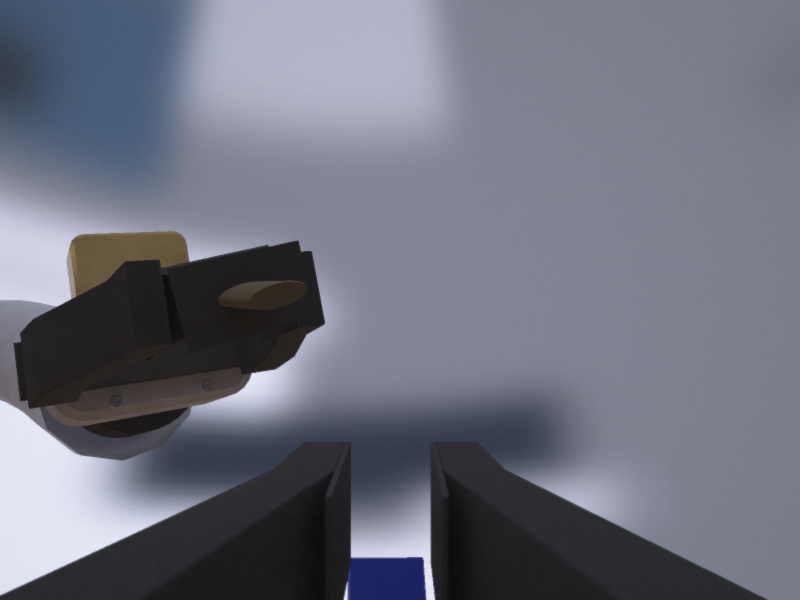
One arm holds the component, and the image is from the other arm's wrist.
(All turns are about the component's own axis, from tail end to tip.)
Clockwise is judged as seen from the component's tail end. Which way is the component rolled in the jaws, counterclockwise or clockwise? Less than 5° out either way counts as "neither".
Clockwise
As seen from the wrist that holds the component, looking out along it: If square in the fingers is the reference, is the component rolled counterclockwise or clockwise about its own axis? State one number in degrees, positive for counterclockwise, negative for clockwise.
-9
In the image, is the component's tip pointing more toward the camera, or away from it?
Toward
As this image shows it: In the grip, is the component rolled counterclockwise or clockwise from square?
Counterclockwise
